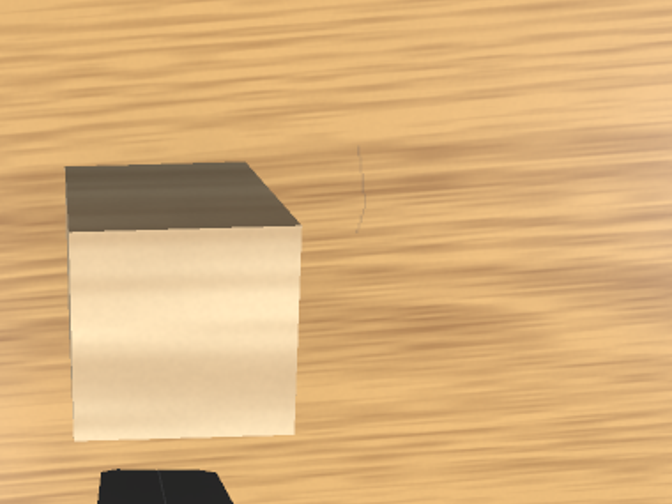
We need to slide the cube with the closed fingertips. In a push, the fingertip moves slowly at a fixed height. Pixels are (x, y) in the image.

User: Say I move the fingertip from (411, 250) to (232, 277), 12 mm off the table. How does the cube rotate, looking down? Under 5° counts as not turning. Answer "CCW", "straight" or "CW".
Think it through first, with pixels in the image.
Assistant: In the image, it goes mostly left.
The center of mass is at (168, 287).
The push's line passes through the center of mass.
Pushing left, through the center of mass, slides it with almost no turn.
Answer: straight
